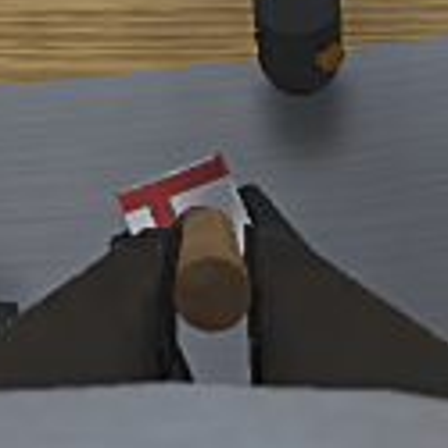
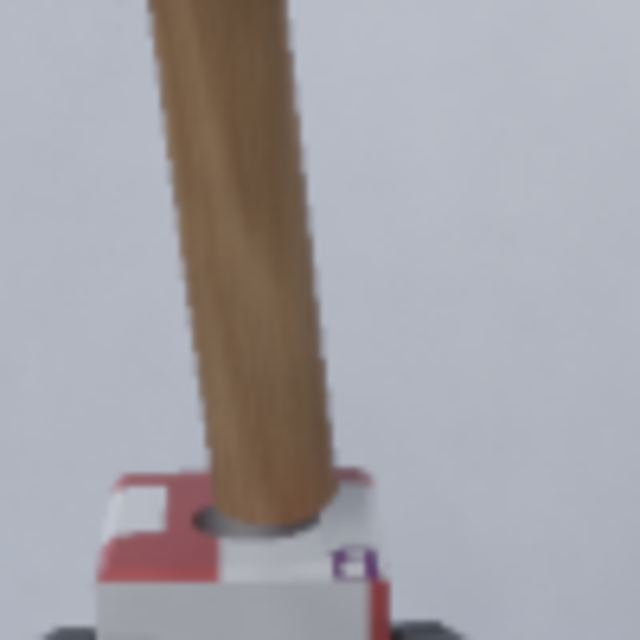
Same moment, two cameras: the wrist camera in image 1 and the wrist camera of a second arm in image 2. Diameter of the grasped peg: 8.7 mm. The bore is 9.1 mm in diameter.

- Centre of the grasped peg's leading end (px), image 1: (209, 233)
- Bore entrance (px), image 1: (198, 231)
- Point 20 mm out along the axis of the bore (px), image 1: (195, 210)
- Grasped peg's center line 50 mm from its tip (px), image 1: (211, 272)
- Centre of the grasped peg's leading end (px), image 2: (275, 490)
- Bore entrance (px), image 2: (256, 518)
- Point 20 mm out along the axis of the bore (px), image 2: (249, 242)
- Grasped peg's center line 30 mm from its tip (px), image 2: (228, 95)
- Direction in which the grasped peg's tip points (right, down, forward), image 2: [0.10, 0.95, 0.29]
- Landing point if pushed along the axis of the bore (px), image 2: (276, 524)
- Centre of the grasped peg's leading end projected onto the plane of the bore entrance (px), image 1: (209, 235)

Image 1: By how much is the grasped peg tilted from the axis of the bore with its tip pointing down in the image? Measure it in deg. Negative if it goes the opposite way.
-15

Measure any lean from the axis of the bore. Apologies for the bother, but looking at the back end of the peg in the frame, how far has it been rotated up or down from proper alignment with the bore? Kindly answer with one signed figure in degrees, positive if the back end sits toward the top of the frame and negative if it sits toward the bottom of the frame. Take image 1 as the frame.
-15°

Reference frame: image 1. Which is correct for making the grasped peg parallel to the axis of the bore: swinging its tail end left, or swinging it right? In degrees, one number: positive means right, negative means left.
-1
